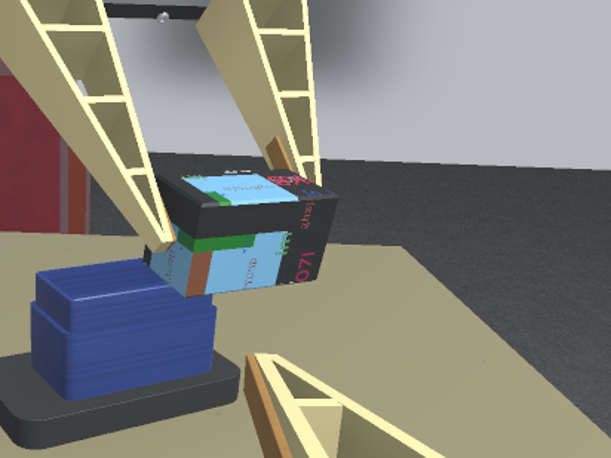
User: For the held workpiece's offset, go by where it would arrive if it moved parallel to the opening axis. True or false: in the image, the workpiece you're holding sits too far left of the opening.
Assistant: False

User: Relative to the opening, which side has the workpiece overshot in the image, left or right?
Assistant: Right

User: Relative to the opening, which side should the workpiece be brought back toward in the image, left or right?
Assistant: Left

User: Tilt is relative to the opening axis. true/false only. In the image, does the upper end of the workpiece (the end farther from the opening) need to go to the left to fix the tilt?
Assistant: true

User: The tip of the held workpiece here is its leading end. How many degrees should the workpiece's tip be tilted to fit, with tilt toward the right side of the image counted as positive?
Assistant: 5°

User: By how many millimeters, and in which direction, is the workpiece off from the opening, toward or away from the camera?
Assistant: 8.8 mm toward the camera

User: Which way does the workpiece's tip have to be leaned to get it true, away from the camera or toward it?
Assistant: Toward
